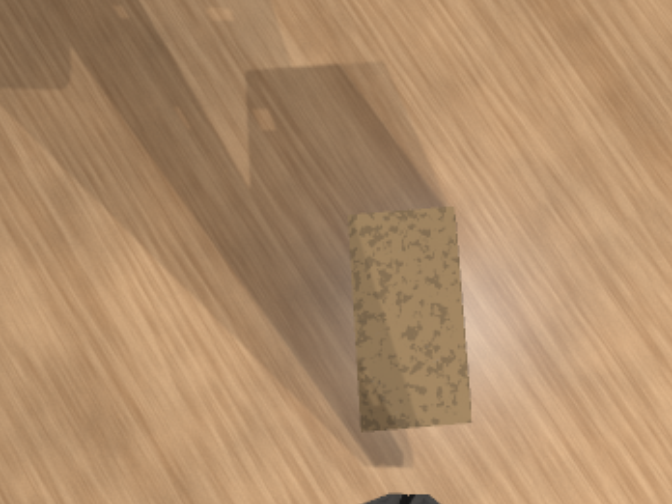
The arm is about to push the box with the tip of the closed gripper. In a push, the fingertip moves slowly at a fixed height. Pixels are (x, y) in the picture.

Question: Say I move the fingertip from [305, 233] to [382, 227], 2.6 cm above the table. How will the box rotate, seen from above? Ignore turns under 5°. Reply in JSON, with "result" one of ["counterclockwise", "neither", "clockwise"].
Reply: {"result": "clockwise"}
